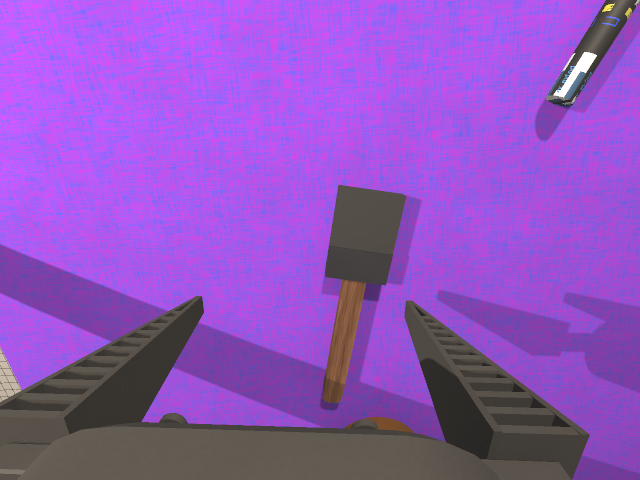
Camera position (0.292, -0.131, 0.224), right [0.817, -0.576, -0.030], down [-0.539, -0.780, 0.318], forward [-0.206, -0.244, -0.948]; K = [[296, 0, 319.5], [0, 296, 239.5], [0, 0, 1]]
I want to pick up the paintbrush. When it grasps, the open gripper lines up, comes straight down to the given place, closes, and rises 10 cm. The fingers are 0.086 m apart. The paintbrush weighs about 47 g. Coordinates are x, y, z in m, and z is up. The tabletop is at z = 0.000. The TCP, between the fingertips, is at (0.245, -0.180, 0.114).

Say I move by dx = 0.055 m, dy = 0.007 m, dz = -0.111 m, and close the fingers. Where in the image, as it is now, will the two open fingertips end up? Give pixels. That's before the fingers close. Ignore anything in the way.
(311, 181) and (429, 183)

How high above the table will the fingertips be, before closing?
0.004 m

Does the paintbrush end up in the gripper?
No
